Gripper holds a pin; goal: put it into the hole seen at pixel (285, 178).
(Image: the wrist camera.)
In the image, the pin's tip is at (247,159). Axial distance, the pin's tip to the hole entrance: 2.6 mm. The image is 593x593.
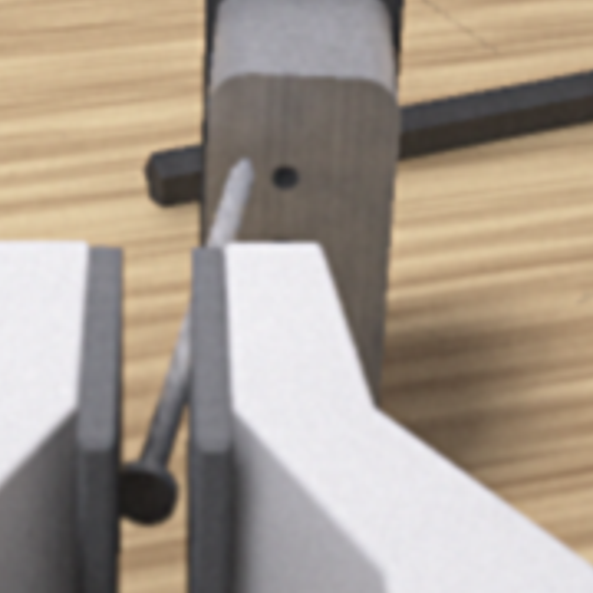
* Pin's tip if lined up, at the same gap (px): (284,193)
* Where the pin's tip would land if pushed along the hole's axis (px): (248,144)
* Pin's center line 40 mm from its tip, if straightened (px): (231,457)
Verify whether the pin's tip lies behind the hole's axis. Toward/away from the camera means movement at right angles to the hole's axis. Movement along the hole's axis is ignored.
No
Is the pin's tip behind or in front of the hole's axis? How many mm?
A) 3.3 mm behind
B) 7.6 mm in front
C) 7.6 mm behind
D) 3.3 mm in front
D
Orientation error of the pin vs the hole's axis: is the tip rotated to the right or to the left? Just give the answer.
Right
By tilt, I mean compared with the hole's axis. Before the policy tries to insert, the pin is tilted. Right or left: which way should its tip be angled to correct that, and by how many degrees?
Left, 7 degrees
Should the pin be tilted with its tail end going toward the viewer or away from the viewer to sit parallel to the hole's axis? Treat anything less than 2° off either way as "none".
none
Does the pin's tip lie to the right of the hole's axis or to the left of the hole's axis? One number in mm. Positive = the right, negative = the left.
-3.4
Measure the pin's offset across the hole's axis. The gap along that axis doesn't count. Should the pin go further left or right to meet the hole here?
right
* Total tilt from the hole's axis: 7°
